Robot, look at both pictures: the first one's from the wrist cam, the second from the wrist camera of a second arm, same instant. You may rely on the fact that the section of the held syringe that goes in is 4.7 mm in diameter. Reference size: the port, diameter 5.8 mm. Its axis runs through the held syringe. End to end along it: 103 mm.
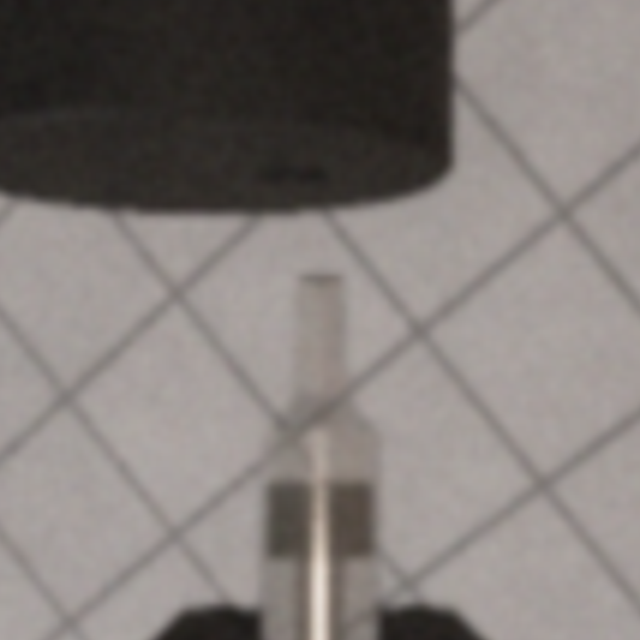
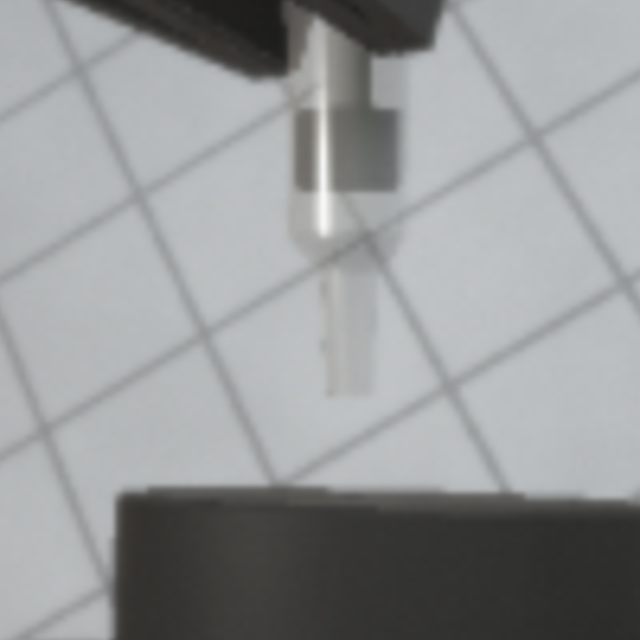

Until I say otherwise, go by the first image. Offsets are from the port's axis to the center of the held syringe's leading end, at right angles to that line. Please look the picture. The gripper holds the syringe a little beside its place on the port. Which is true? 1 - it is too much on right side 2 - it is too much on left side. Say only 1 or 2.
1
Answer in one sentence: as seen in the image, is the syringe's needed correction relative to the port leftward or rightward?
Its needed correction is leftward.
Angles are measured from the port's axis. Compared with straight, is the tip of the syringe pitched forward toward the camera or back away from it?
The tip is pitched back away from the camera.
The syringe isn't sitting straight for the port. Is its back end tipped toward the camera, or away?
Toward
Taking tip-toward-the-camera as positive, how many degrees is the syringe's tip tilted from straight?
-3 degrees
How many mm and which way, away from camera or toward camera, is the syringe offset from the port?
4 mm away from the camera.
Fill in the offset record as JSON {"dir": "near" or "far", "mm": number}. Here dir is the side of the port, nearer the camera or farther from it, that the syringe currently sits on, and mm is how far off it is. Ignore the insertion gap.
{"dir": "far", "mm": 4}
